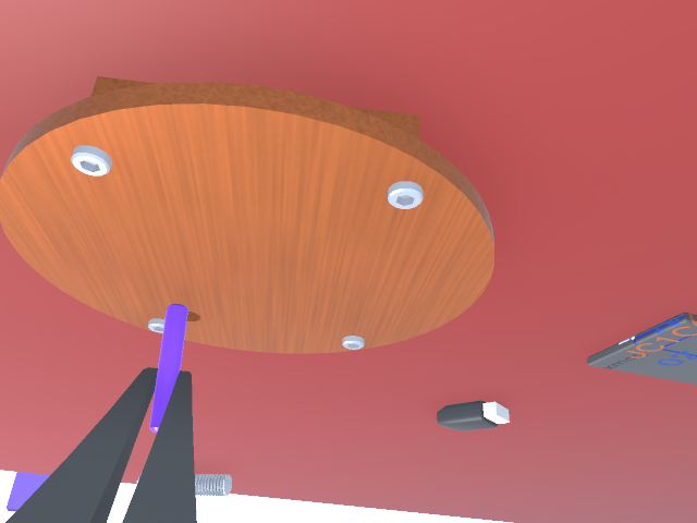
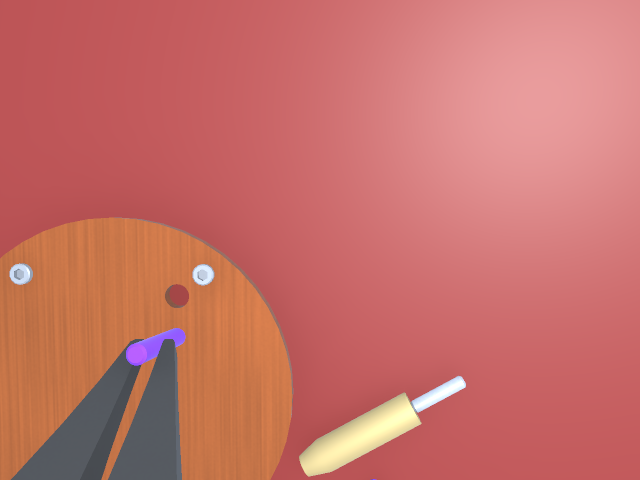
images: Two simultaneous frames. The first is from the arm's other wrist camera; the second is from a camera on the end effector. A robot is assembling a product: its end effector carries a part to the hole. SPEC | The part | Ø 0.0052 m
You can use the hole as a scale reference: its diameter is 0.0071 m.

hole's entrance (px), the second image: x=177, y=296

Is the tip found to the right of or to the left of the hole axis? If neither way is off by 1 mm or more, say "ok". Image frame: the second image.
ok
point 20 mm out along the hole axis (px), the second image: x=155, y=307
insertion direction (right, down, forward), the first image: [0.05, -0.88, 0.48]
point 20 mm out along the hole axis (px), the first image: x=173, y=388
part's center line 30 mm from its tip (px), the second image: x=136, y=354

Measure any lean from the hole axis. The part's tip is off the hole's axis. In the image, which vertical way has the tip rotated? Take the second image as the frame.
Down
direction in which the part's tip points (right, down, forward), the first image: [0.01, -0.92, 0.40]

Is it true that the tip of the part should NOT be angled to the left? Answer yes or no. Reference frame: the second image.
no

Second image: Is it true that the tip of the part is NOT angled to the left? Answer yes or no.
yes
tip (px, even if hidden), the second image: x=177, y=336
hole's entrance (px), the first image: x=187, y=316
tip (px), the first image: x=177, y=306

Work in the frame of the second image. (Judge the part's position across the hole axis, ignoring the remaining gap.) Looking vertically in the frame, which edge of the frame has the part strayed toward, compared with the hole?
The bottom edge
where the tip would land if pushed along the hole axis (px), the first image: x=179, y=297
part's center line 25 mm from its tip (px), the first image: x=164, y=407
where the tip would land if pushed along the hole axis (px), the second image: x=179, y=334

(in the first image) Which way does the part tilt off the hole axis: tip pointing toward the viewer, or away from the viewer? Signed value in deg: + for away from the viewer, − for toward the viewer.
-4.2

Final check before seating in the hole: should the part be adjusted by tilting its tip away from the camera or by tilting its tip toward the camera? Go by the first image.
It should be adjusted by tilting its tip 4.2° away from the camera.

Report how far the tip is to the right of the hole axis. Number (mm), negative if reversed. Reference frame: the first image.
-2.8

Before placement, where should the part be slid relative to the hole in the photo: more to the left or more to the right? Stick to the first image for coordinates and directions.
It should be slid more to the right.
